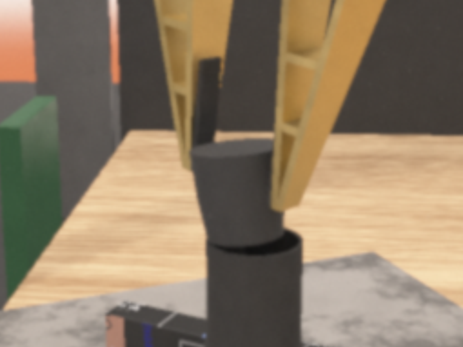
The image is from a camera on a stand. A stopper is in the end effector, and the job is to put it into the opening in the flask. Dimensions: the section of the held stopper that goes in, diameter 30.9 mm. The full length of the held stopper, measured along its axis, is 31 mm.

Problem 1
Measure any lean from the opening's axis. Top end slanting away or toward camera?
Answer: away

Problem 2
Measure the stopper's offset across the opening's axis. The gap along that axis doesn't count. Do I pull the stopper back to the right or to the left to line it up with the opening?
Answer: right

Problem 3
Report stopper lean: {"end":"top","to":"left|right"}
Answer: {"end":"top","to":"left"}

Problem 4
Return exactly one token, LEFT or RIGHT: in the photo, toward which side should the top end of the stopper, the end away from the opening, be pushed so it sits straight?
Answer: RIGHT

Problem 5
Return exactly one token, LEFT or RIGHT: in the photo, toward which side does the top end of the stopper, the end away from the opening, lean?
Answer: LEFT
